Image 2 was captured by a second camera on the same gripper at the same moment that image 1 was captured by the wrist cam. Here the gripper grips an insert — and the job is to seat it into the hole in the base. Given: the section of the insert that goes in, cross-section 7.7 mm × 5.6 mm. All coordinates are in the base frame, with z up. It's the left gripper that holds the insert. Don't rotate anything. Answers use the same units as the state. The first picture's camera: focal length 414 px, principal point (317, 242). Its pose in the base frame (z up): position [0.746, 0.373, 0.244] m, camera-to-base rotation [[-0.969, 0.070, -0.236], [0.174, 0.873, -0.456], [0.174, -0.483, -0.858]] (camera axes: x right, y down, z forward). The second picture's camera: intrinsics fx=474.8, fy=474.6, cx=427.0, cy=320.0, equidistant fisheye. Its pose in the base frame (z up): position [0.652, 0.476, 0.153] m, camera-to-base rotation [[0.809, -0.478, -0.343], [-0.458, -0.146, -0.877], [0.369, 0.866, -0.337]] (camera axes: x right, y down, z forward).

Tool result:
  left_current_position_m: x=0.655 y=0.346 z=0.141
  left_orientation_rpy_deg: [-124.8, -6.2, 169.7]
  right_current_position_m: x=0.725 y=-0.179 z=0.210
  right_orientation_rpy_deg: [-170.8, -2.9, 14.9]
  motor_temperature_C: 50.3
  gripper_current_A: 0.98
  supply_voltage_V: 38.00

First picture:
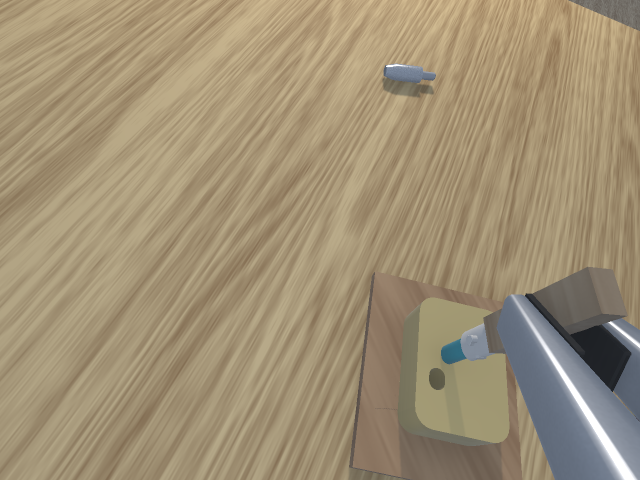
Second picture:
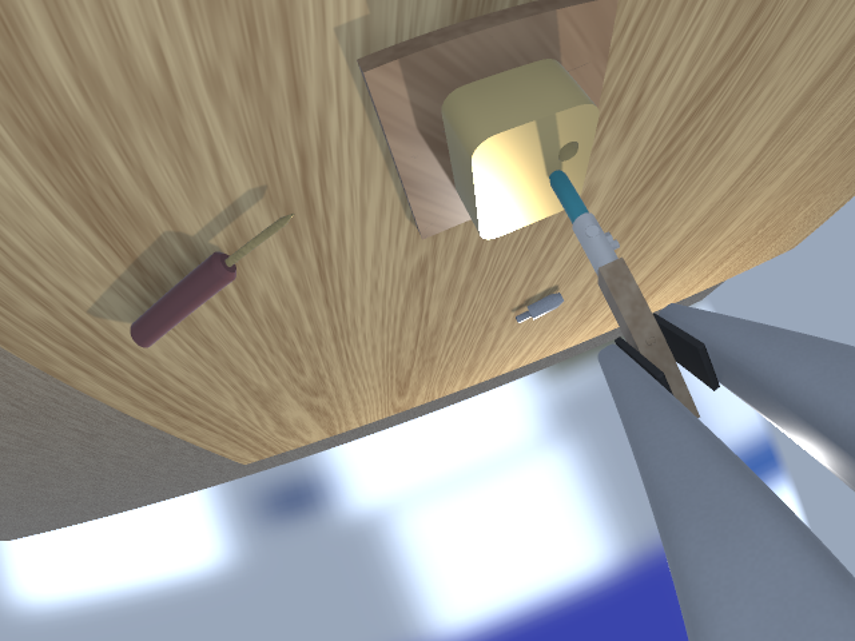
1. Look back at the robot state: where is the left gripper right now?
x=0.655 y=0.346 z=0.141

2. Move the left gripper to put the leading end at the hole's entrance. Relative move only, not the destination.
x=0.007 y=0.008 z=0.000
